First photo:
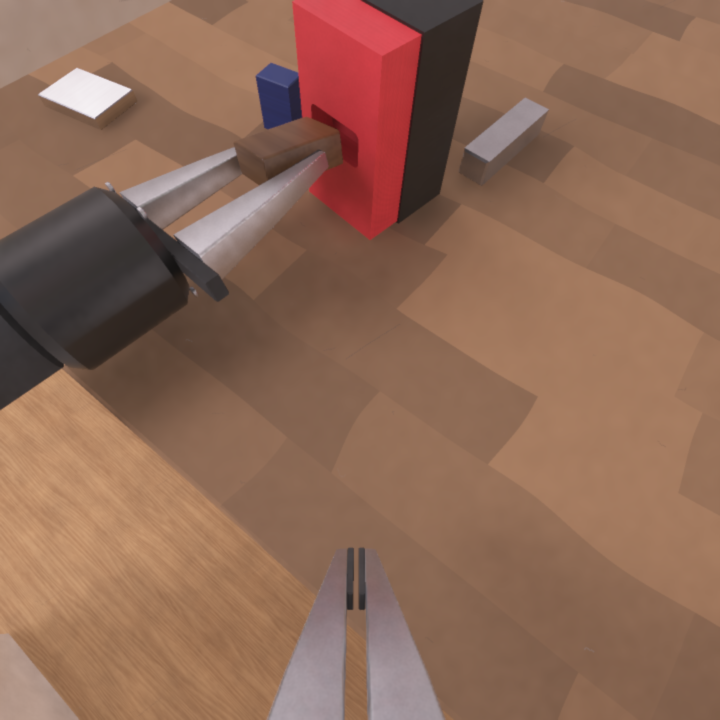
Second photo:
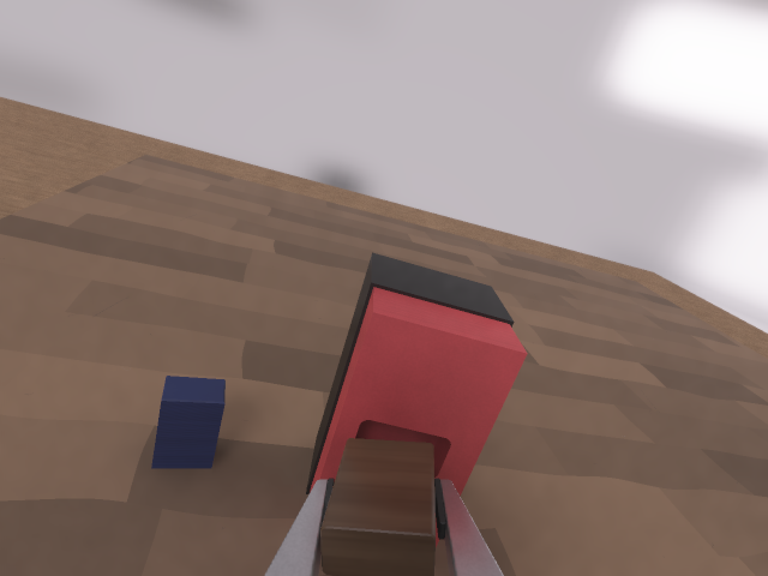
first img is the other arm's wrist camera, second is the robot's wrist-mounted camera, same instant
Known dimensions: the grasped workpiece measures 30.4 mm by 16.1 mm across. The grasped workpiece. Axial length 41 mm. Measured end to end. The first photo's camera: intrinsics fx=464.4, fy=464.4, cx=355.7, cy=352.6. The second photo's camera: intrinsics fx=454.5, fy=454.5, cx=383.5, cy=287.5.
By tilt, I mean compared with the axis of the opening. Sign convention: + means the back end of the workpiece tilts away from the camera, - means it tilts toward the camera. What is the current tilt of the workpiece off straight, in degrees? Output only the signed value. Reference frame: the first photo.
+2
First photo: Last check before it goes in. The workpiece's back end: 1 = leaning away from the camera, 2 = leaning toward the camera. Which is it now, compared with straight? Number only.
1
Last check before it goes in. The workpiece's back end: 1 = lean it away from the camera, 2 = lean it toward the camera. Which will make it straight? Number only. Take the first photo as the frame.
2
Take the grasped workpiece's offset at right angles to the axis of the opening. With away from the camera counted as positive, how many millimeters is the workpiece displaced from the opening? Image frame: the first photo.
3.8 mm
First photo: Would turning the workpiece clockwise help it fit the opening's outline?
Yes.
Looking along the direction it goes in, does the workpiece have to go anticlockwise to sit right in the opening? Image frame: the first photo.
No
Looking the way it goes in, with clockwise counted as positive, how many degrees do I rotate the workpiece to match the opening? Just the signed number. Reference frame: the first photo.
+17
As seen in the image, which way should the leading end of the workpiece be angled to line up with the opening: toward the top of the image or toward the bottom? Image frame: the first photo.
top
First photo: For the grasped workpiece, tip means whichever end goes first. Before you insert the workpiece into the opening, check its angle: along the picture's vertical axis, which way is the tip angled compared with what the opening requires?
Down
